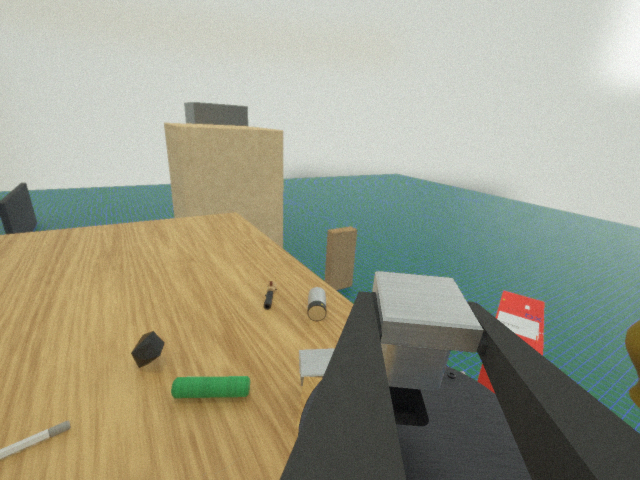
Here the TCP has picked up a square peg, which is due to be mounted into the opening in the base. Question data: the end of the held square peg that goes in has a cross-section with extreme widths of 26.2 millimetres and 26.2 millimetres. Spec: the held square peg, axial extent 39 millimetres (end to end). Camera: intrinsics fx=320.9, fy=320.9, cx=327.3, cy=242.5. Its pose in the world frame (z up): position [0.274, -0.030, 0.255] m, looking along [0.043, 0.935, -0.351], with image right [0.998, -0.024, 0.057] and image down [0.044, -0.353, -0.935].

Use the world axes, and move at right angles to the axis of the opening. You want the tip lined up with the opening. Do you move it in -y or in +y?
+y
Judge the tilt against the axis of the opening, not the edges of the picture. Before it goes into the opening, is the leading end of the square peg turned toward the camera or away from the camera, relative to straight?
away
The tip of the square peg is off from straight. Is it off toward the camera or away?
away
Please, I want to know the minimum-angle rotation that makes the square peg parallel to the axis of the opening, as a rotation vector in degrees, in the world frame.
[-4, -1, 0]
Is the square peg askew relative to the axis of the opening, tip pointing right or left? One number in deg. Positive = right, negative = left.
-2.2
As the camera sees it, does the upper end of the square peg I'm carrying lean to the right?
Yes
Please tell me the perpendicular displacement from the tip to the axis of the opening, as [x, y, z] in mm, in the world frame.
[0.9, 6.3, 0.0]
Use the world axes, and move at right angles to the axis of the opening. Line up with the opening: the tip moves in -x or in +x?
+x
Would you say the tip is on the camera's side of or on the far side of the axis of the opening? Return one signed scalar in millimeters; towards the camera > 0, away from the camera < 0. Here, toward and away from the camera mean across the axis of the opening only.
+6.2
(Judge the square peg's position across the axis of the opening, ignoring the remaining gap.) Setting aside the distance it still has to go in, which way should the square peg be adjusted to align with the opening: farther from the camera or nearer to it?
Farther
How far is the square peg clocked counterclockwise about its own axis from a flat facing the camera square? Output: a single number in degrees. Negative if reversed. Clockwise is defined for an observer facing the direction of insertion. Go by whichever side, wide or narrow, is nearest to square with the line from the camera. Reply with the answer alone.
+18.6
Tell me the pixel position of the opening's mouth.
[397, 401]
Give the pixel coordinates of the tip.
[406, 366]
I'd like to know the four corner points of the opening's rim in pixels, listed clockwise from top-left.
[368, 378], [418, 382], [431, 427], [372, 422]
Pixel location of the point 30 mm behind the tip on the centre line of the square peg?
[418, 313]
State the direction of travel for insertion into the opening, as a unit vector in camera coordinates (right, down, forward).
[-0.06, 0.93, 0.35]
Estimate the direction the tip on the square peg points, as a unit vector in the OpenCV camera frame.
[-0.07, 0.91, 0.41]
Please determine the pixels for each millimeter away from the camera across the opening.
1.5
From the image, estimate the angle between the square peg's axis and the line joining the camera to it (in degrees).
47.5 deg
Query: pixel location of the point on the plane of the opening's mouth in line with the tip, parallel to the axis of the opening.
[398, 411]
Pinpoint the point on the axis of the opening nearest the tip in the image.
[405, 357]
